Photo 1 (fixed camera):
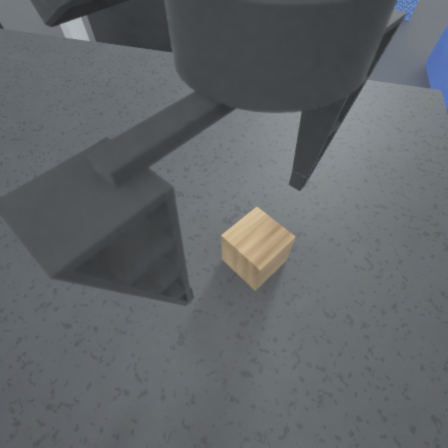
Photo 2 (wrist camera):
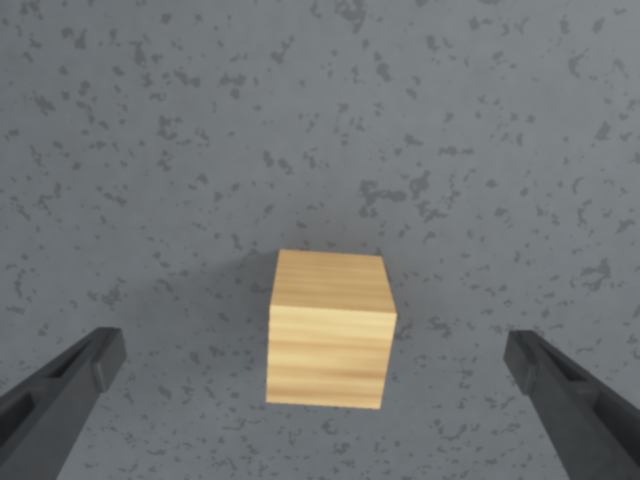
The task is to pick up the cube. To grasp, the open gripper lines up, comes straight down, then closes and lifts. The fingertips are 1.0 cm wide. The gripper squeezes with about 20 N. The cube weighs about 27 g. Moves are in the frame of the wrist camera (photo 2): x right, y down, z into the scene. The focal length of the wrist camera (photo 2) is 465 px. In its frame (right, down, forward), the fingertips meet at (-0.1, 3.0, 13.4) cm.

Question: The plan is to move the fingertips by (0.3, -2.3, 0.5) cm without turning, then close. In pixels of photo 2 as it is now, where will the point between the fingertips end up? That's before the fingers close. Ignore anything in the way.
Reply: (324, 262)

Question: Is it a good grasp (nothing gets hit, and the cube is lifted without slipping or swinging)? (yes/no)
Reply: no

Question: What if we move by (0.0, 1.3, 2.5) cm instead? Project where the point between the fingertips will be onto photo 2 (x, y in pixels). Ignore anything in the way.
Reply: (316, 366)

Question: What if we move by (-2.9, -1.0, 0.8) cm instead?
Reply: (220, 305)

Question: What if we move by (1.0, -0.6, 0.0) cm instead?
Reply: (350, 321)

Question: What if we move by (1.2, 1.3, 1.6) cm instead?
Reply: (352, 374)
